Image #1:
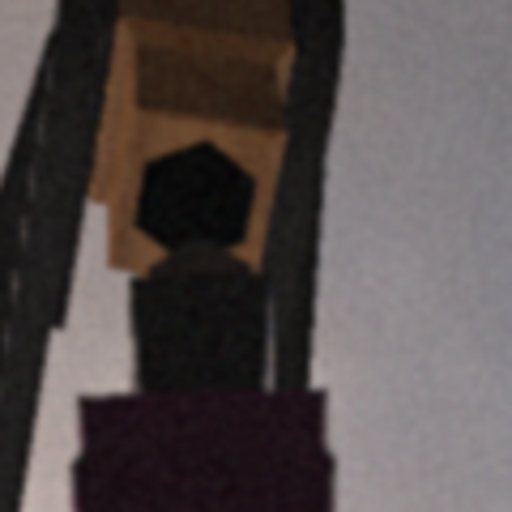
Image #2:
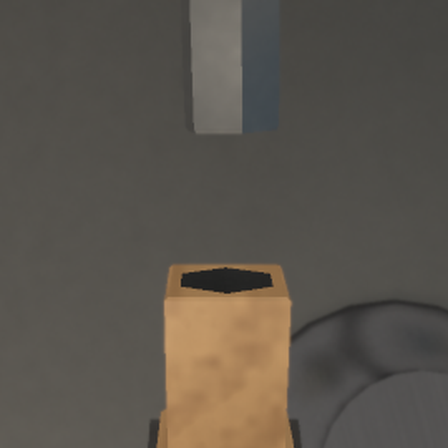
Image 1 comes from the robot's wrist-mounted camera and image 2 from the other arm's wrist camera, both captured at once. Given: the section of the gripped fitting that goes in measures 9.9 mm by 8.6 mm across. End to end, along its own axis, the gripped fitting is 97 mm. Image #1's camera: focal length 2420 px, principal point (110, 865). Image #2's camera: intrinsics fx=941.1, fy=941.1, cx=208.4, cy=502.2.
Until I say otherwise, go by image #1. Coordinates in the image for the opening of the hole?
(195, 202)

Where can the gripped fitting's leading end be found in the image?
(200, 293)

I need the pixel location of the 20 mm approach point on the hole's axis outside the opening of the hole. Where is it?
(201, 297)

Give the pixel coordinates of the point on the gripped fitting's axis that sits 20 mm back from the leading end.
(202, 391)

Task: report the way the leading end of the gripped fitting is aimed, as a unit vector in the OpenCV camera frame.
[0.03, -0.56, 0.83]

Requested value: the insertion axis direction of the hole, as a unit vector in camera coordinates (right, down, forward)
[0.00, -0.59, 0.80]

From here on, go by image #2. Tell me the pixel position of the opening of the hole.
(226, 279)

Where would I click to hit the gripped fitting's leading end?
(231, 130)

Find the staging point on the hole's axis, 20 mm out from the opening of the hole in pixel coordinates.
(228, 79)

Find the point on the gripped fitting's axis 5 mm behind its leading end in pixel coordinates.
(230, 75)

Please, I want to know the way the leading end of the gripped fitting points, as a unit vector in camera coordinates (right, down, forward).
[0.03, 0.90, 0.43]

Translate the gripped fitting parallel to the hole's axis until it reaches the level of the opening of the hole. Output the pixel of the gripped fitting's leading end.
(229, 283)

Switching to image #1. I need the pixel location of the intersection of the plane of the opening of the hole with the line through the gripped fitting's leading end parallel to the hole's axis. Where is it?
(195, 220)

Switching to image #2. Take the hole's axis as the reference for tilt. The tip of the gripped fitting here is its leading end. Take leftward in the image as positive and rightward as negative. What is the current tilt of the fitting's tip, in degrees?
-1.7°

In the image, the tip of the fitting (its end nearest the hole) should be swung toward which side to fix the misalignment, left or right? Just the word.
left

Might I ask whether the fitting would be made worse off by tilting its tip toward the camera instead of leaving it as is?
Yes

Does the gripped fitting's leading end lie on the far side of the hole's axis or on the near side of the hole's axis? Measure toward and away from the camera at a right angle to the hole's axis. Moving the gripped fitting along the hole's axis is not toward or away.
Near side

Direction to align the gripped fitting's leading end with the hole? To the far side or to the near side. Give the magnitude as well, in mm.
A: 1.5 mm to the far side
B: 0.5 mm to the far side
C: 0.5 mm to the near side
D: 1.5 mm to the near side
A

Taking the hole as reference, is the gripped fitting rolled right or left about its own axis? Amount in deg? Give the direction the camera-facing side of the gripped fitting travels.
11.4° right

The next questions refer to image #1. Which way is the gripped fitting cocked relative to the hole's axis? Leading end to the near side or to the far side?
Far side

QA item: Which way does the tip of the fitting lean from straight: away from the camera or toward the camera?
The tip leans 2.4° away from the camera.
